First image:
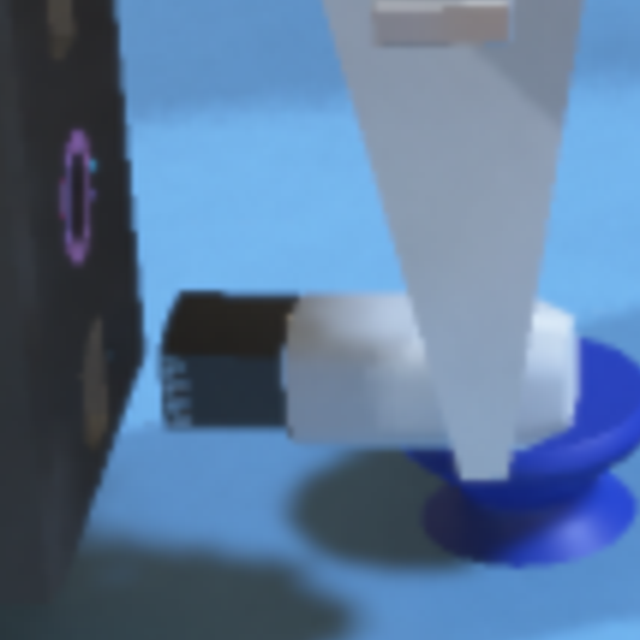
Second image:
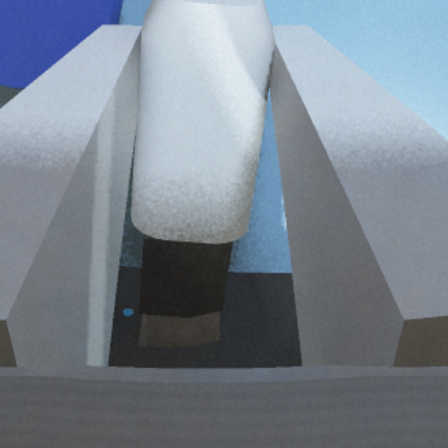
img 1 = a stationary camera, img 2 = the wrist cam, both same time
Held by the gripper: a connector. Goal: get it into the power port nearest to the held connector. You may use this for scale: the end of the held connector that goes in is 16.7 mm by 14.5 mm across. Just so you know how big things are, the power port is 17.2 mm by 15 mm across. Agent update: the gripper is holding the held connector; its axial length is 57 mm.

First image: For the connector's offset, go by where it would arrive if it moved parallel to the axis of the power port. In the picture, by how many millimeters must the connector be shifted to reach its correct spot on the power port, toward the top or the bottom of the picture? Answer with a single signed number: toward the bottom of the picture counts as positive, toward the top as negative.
+3 mm
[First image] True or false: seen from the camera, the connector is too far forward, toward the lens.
True
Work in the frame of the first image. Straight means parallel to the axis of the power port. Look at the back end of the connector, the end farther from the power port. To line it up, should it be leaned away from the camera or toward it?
Away
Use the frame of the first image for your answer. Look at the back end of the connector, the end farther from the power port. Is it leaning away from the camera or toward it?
Toward it
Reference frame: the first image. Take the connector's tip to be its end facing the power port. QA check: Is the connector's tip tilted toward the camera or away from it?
The tip is tilted 3° away from the camera.
